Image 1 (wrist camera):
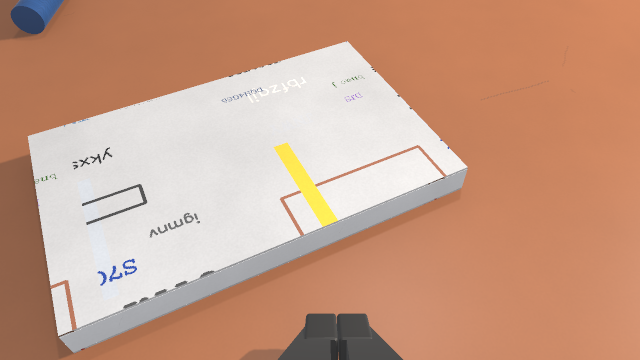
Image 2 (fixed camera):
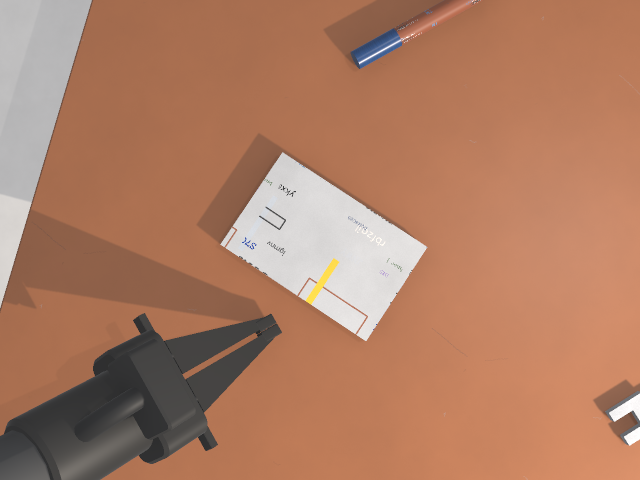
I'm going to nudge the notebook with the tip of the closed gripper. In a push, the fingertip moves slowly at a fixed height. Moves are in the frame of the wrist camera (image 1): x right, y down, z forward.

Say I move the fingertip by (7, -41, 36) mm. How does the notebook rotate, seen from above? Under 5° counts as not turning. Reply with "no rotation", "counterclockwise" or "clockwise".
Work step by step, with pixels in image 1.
The push goes from (336, 325) to (353, 185).
In image 1, it goes mostly up.
The center of mass is at (241, 162).
The push's line passes right of the center of mass.
Pushing up, right of the center of mass, turns it counterclockwise.
Answer: counterclockwise

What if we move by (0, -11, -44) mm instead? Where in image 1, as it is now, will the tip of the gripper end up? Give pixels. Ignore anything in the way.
(343, 335)

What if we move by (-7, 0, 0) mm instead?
(312, 325)

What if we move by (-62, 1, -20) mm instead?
(94, 353)
